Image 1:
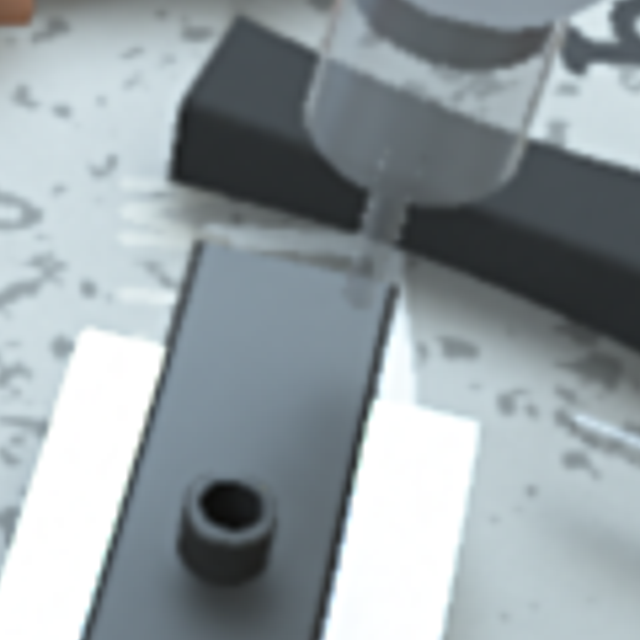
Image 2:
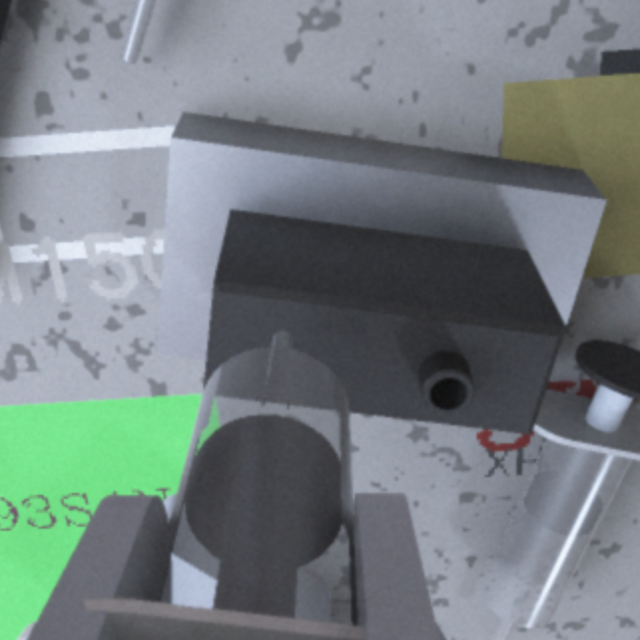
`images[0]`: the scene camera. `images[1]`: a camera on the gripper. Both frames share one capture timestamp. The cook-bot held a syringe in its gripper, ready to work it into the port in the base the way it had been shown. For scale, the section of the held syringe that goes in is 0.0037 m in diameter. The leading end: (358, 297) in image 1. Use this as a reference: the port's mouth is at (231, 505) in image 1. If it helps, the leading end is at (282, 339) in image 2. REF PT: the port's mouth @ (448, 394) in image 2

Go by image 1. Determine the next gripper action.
Tilt the syringe's rear end 3° left, pivoting on its leading end. Shift the syringe 8 mm left and 28 mm closer to the camera. Then slide it straight in.
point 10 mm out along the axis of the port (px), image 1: (244, 438)
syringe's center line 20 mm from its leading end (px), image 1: (404, 155)
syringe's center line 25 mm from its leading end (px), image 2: (274, 420)
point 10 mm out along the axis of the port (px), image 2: (456, 428)
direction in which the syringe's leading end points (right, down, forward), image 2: [0.01, -0.46, 0.89]
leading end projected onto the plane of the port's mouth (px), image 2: (283, 334)
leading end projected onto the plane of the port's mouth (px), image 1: (355, 308)

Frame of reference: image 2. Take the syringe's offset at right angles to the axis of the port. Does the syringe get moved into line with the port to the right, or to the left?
right

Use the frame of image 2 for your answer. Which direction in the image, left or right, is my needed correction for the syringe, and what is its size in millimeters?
Right, 25 mm
